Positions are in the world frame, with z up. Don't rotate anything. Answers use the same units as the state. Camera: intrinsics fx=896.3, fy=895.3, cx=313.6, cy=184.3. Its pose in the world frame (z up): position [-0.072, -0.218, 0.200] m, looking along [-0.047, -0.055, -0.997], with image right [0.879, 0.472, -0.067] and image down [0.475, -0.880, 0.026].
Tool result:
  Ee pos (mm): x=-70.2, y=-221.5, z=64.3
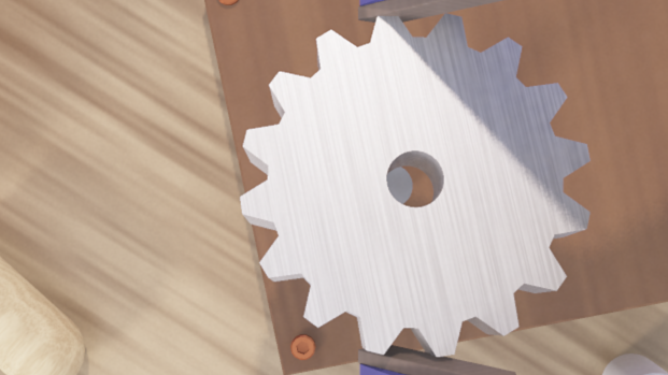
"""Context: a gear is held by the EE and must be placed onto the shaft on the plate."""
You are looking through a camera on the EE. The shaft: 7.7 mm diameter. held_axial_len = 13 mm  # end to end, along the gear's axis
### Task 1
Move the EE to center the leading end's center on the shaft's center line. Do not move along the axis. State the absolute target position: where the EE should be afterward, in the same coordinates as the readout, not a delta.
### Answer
x=-72.3, y=-222.2, z=64.3
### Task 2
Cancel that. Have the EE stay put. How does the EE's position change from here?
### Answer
x=0.0, y=0.0, z=0.0
